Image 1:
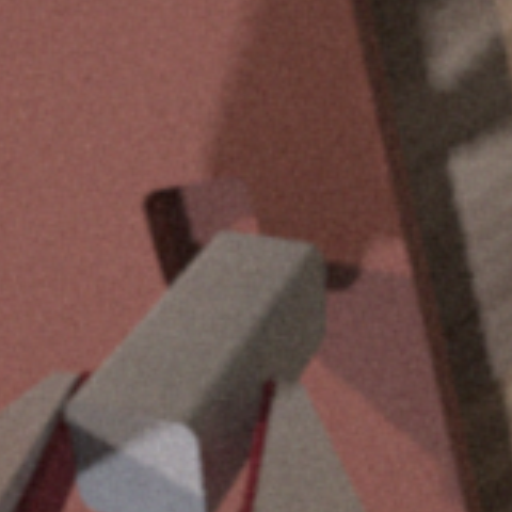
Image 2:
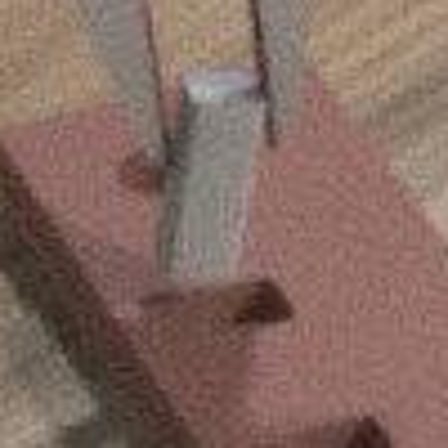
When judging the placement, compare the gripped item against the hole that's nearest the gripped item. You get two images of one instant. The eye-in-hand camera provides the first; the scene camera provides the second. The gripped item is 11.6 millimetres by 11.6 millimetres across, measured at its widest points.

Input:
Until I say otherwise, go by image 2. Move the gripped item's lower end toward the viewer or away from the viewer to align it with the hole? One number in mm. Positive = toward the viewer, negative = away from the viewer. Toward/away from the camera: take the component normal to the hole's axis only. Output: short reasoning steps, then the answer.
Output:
Image 2: tip at (194, 262), hole at (250, 304)
Image 1: tip at (270, 288), hole at (204, 236)
Let g be the gap along the axis, d the offset away from image 2's camera, and s the offset to the right in image 2
s ≈ -8.7 mm
In image 2 it looks 6.6 mm out along the axis: 0.79 g + 0.61 d + 0.01 s = 6.6
In image 1 it looks 0.3 mm out along the axis: 0.4 g + 0.82 d + 0.41 s = 0.3
Solving: g = 7.7 mm, d = 0.9 mm
Answer: 0.9
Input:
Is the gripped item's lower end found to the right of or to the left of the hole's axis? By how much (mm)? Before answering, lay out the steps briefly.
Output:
Tip at (194, 262), hole at (250, 304)
Gap along the axis ≈ 7.6 mm
Pushed straight in, it lands at (194, 300)
Its miss has a component of 56.2 px to the left
Scale that way ≈ 6.44 px/mm
Offset = 56.2 / 6.44 = 8.7 mm
Answer: 8.7 mm left
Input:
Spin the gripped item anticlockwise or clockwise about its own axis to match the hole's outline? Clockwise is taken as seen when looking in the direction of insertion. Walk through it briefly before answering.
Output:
Across its tip, its midline runs from (157, 259) to (230, 264)
Matched to the hole, that would run from (159, 263) to (228, 260)
So it's rolled about 14° clockwise
Answer: anticlockwise
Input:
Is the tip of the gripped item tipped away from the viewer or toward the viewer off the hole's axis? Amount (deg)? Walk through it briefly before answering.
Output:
Tip at (194, 262)
20 mm back along its center line: (214, 146)
If it were straight, that would be at (193, 156)
The difference has a component of 13.9 px away from the viewer
At about 3.86 px/mm, that's 13.9 / 3.86 = 3.6 mm
Its rear end leans asin(3.6 / 20) = 10° that way, so its tip points toward the viewer
Answer: 10° toward
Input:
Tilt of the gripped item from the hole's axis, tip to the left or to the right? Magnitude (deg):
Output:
9° left
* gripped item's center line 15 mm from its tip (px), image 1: (209, 370)
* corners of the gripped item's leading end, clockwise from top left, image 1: (212, 228), (324, 245), (326, 347), (220, 328)
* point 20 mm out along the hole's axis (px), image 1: (151, 308)
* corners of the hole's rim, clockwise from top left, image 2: (201, 292), (270, 274), (300, 317), (230, 335)
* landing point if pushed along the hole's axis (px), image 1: (283, 262)
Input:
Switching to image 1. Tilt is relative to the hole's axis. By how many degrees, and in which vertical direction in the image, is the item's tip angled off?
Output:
8° up
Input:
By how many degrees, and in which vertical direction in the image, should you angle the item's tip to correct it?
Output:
8° down
